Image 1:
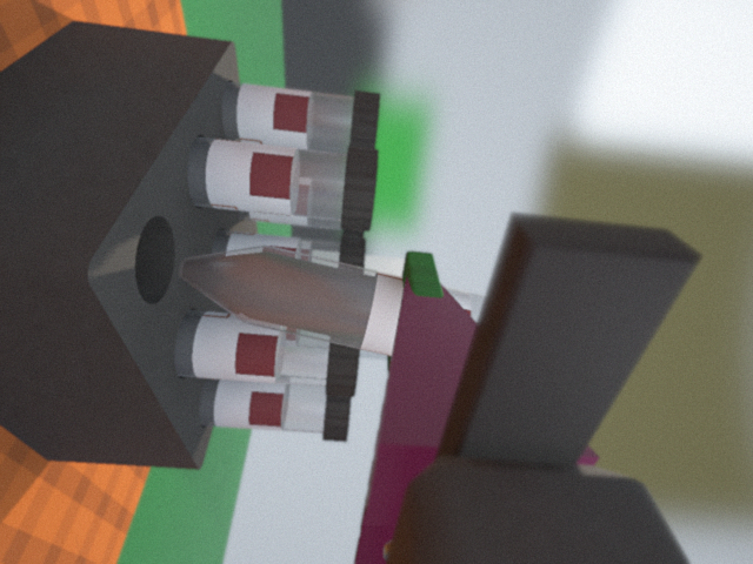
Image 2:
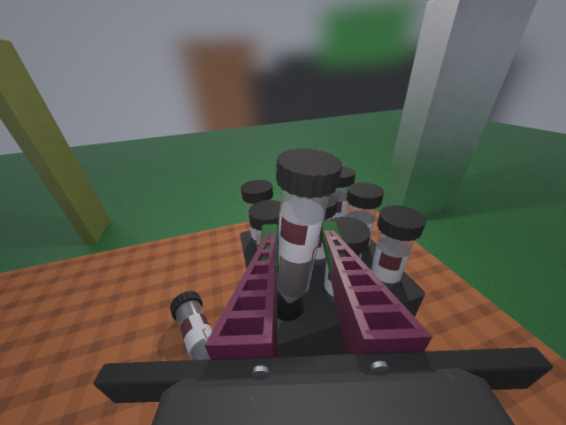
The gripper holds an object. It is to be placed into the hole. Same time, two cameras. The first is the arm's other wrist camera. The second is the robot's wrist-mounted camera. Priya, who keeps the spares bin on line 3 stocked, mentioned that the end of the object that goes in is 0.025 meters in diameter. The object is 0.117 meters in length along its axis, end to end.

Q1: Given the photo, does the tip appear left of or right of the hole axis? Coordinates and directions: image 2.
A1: right
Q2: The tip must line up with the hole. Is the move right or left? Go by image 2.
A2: left
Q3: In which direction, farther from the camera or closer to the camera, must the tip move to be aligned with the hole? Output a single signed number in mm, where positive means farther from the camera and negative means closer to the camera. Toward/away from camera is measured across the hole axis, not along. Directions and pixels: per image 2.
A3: 0.4
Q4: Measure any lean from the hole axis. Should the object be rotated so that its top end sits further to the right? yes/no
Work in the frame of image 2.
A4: no
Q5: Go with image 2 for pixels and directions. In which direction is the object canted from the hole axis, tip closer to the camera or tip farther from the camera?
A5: farther
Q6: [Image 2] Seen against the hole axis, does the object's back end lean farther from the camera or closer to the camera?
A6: closer
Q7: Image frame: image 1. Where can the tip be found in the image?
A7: (183, 267)
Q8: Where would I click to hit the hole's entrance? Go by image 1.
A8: (157, 260)
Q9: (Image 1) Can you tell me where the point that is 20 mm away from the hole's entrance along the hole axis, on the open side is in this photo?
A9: (224, 266)
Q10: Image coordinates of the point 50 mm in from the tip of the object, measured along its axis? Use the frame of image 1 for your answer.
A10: (343, 304)
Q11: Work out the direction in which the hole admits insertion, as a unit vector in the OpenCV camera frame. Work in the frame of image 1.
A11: [-0.99, -0.09, -0.07]
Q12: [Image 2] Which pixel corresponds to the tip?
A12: (289, 299)
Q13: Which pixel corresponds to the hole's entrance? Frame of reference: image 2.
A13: (287, 305)
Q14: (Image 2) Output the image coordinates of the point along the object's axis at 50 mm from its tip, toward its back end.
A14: (295, 256)
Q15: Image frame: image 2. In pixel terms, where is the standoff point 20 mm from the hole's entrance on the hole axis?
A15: (286, 289)
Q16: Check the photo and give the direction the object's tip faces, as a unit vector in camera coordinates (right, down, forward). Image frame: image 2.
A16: [-0.06, 0.80, 0.60]
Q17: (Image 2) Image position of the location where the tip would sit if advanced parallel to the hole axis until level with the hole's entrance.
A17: (289, 305)
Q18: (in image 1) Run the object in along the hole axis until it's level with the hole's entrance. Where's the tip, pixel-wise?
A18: (157, 265)
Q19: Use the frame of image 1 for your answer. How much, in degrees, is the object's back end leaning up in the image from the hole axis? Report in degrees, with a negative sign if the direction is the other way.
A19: -8
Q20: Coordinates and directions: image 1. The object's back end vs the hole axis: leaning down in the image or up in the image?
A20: down
